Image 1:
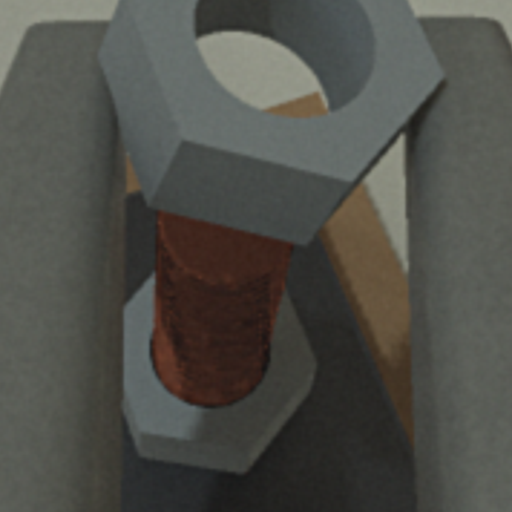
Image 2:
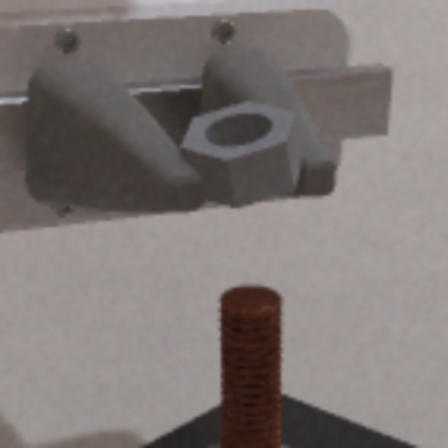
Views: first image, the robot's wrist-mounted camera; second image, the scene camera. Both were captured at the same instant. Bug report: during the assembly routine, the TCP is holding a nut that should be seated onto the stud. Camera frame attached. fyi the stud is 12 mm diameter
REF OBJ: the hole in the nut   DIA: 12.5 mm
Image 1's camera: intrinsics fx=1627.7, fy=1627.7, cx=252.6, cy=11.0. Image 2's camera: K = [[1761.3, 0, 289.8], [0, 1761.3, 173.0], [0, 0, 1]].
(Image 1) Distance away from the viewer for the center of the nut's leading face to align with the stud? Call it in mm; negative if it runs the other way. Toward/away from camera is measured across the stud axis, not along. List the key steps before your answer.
Image 1: leading end at (245, 107), stud at (227, 216)
Image 2: leading end at (247, 178), stud at (250, 296)
Let g be the gap along the axis, d the offset away from image 1's camera, and s the offset to the right in image 1
s ≈ 0.2 mm
In image 1 it looks 7.8 mm out along the axis: 0.38 g + 0.93 d = 7.8
In image 2 it looks 21.5 mm out along the axis: 0.91 g - 0.39 d - 0.15 s = 21.5
Solving: g = 23.2 mm, d = -1.1 mm
Answer: +1.1
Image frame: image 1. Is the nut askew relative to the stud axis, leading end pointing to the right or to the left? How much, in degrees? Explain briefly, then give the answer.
Leading end at (245, 107)
10 mm back along its center line: (285, 35)
If it were straight, that would be at (254, 40)
The difference has a component of 29.8 px to the right
At about 15.27 px/mm, that's 29.8 / 15.27 = 2.0 mm
Its upper end leans asin(2.0 / 10) = 12° that way, so its leading end points to the left
Answer: 12 degrees left
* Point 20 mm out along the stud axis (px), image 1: (241, 112)
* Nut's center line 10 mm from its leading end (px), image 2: (238, 130)
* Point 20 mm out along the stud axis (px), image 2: (250, 196)
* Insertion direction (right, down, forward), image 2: [-0.01, 0.94, 0.35]
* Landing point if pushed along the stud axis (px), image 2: (247, 294)
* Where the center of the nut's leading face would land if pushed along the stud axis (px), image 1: (228, 229)
